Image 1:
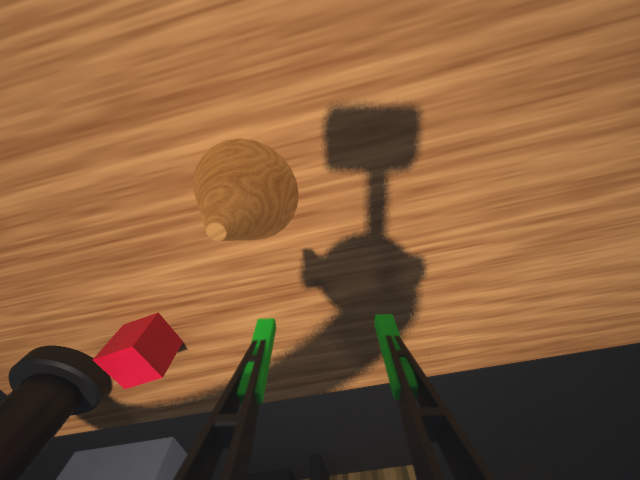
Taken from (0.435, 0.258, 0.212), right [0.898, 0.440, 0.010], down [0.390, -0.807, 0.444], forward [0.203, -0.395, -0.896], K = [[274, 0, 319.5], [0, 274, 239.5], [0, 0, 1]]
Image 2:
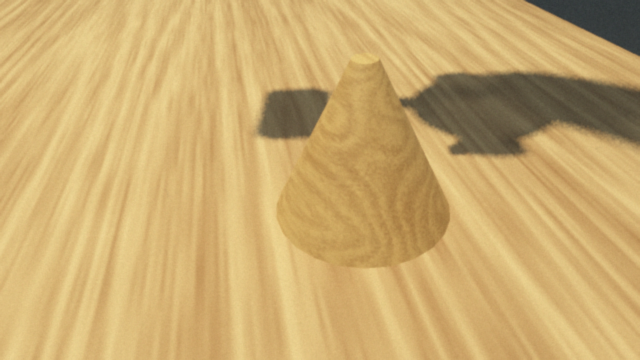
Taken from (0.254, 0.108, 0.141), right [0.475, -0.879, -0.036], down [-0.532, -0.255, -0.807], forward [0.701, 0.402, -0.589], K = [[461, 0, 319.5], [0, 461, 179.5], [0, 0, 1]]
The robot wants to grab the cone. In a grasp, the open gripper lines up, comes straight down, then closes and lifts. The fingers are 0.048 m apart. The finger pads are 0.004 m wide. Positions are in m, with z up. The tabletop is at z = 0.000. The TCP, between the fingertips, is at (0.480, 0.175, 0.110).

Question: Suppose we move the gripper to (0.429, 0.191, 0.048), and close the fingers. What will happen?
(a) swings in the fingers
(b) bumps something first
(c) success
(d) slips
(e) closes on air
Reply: b

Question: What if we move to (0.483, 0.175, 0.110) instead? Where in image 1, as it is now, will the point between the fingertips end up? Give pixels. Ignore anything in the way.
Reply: (330, 323)

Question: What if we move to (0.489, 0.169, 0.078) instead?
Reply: (332, 294)

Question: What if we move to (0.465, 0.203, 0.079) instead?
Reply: (323, 235)

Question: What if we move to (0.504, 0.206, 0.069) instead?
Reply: (382, 249)

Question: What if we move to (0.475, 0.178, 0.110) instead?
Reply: (318, 312)

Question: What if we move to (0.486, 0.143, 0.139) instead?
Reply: (306, 422)

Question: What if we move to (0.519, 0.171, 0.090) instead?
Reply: (380, 322)

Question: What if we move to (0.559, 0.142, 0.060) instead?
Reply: (396, 339)
